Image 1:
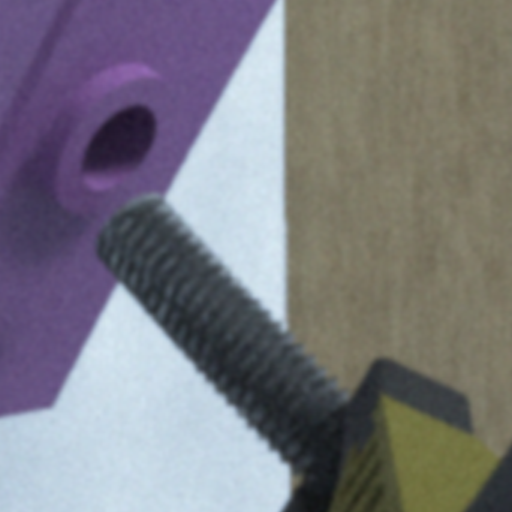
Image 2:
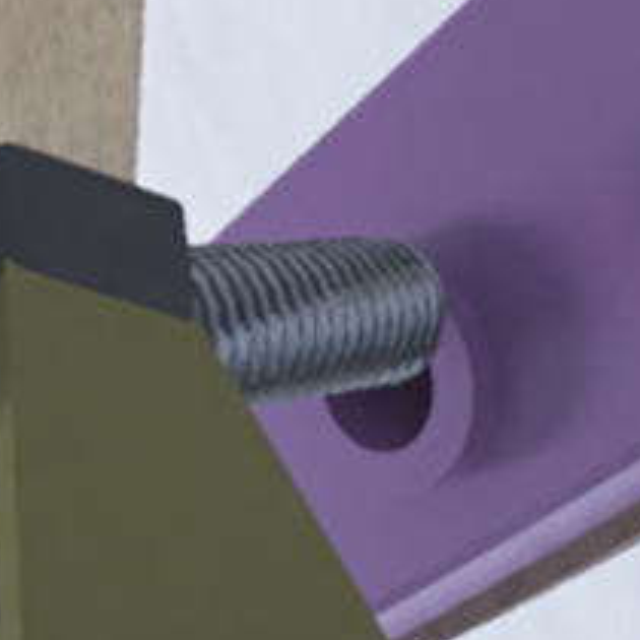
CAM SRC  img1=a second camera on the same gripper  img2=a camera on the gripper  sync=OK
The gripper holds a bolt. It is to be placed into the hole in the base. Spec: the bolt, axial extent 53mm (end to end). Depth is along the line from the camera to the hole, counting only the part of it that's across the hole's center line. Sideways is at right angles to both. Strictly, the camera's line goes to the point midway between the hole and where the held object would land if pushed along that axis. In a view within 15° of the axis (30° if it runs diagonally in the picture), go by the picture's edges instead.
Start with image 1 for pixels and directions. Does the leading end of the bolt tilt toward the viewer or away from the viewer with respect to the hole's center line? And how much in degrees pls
3.5° toward
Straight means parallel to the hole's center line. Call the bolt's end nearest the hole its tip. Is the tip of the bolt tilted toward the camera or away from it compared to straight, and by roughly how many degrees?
Toward the camera, 3.5°
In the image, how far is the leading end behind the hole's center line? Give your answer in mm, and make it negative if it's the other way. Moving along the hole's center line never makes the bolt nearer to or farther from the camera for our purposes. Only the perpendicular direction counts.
5
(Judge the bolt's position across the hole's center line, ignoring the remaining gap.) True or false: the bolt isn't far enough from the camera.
False
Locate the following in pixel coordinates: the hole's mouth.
[120, 147]
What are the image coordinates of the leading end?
[129, 225]
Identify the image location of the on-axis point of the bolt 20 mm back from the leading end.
[250, 358]
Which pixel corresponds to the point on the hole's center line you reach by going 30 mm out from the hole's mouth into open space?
[333, 317]
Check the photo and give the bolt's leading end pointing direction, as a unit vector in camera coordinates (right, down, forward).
[-0.69, -0.65, 0.33]
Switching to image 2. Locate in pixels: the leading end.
[386, 309]
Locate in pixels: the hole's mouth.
[375, 380]
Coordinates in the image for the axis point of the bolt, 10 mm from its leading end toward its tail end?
[301, 318]
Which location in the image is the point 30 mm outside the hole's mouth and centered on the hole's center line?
[53, 467]
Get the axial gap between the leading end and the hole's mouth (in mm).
4
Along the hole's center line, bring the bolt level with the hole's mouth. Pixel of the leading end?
[422, 301]
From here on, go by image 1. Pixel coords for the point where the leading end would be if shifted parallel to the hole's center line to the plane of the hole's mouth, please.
[104, 204]
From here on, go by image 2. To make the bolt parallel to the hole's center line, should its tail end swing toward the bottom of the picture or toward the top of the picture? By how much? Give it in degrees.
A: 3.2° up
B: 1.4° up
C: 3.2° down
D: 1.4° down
C
